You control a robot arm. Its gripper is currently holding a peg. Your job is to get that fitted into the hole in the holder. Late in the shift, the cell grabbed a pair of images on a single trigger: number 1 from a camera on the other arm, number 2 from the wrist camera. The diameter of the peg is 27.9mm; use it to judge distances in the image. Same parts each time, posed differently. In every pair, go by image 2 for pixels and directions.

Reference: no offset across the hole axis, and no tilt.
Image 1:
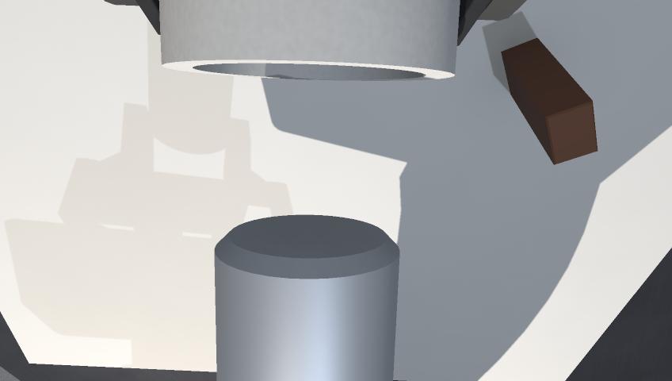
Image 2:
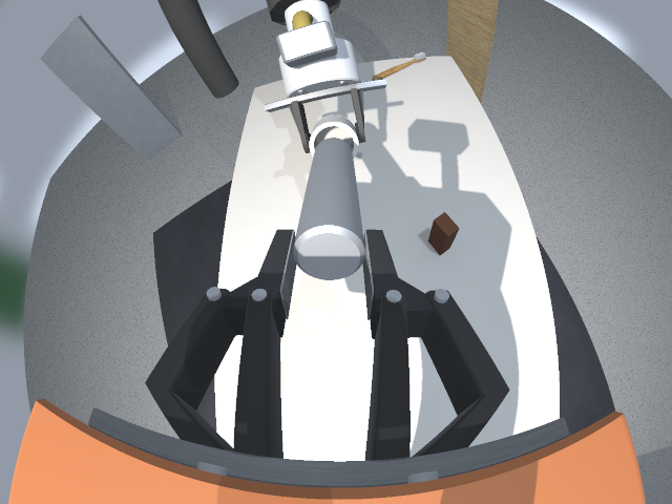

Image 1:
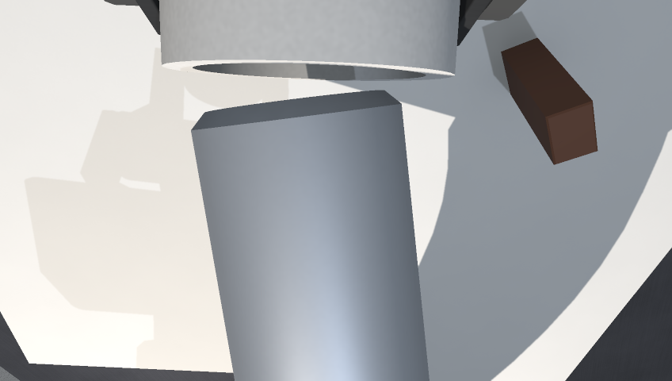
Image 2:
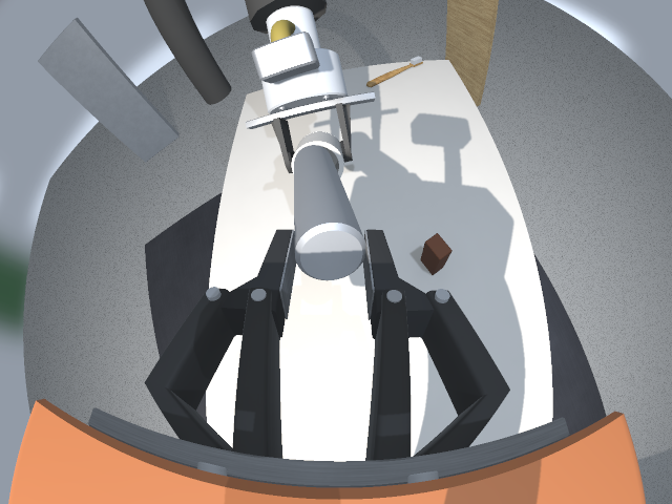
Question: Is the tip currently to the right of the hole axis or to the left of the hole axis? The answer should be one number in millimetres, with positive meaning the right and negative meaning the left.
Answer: -4.0
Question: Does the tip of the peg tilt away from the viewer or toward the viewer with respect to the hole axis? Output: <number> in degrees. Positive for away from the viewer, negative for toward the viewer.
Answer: 4.7
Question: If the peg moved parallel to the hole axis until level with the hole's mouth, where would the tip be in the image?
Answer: (313, 160)

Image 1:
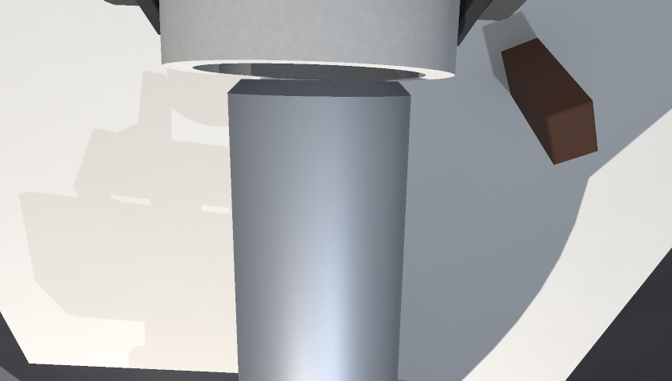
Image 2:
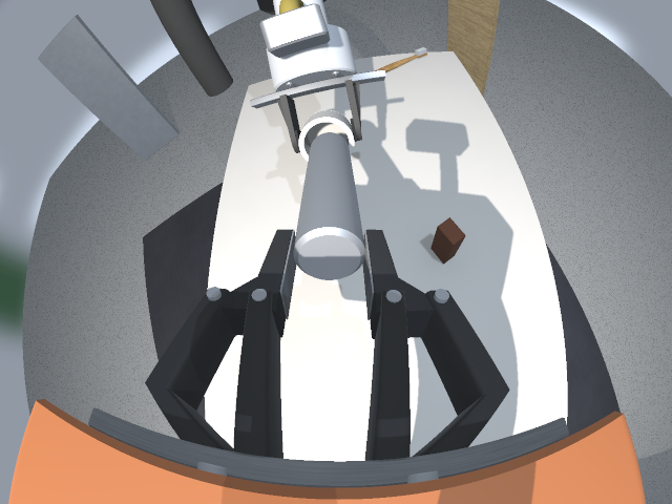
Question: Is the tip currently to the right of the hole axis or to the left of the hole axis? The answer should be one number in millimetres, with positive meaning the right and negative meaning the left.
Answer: 2.8
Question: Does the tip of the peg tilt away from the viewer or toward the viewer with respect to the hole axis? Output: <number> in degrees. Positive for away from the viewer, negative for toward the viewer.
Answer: -2.2
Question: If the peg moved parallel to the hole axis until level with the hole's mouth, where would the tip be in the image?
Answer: (329, 149)

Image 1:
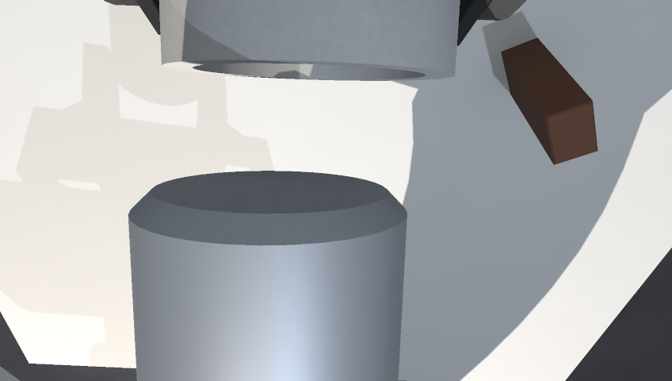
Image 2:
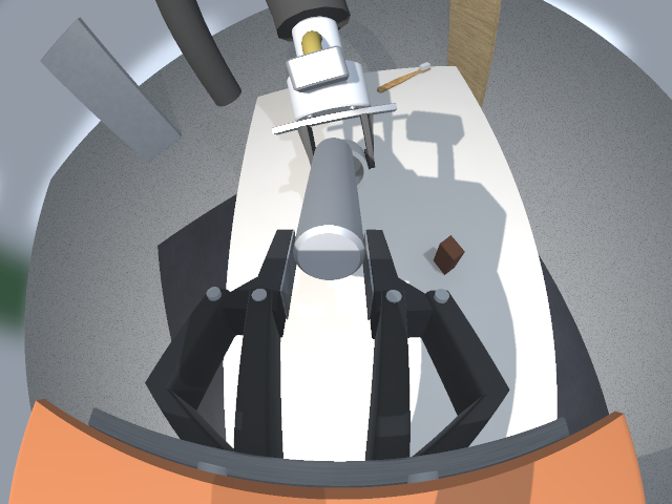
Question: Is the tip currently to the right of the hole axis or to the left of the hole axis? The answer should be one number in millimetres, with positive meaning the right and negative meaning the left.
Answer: -7.8
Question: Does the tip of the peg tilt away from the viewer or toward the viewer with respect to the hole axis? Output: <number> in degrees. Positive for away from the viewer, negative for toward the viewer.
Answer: 0.0
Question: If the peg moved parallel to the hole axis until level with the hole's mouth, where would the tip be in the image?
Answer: (333, 149)

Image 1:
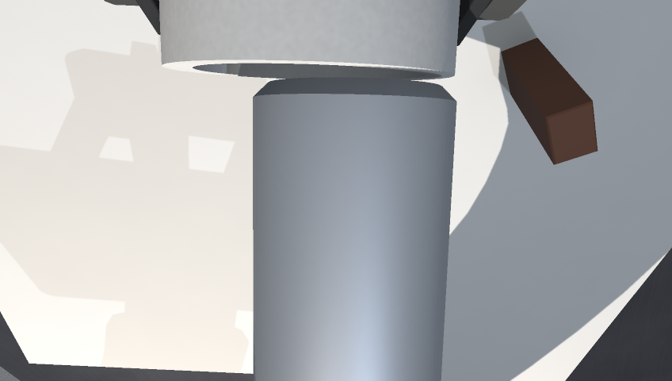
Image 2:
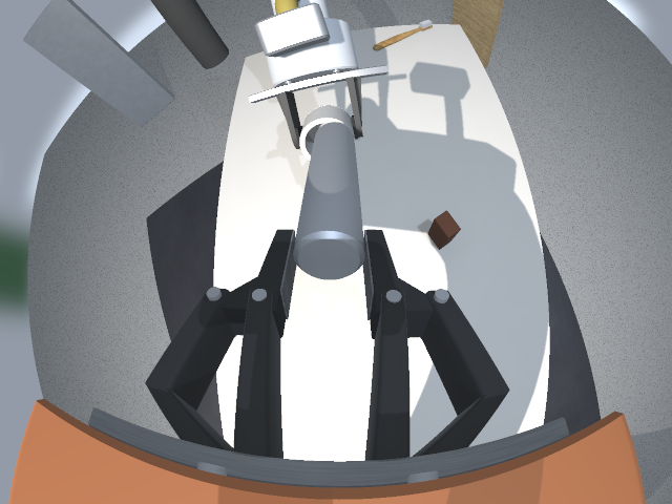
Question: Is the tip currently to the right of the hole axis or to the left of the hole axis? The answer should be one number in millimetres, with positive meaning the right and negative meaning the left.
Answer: 5.1
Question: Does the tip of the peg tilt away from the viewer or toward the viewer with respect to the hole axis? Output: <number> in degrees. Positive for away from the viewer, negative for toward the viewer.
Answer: 2.4
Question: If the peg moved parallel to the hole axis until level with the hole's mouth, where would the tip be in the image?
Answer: (334, 138)
